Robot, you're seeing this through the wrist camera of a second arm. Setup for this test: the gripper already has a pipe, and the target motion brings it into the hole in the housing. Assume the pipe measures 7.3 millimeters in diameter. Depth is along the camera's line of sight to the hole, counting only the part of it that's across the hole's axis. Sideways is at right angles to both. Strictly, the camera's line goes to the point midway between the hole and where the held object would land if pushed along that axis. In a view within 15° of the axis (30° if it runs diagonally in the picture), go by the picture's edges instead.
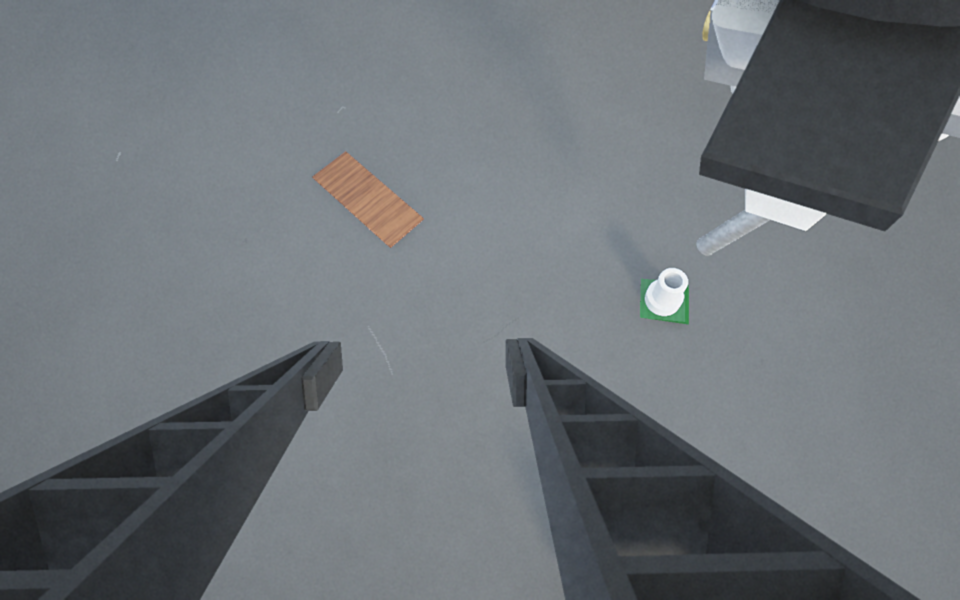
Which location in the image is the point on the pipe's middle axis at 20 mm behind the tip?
(747, 220)
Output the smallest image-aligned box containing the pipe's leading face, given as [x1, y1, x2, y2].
[696, 238, 712, 255]
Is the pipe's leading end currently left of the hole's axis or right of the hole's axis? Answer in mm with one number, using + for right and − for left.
3.7
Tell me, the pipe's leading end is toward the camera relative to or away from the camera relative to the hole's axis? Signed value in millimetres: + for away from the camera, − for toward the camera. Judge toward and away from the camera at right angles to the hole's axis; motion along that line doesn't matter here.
3.0
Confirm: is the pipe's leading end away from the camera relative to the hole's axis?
Yes
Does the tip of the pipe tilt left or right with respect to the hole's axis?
Left
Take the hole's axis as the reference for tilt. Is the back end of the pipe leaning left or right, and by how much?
Right, 22°
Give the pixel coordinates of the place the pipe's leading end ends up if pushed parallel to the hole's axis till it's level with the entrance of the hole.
(685, 278)
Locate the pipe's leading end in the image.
(704, 246)
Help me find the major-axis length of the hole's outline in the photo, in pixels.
20 px
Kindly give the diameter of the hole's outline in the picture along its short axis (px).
16 px
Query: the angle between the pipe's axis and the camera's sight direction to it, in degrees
51°
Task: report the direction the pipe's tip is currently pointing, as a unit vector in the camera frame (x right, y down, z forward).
[-0.34, 0.35, 0.87]
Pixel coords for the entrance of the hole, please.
(673, 280)
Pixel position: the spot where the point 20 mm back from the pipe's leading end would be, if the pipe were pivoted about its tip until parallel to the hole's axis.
(722, 217)
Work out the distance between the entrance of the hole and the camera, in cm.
23.2 cm
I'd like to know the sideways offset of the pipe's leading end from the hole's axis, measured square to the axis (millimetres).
4.8 mm
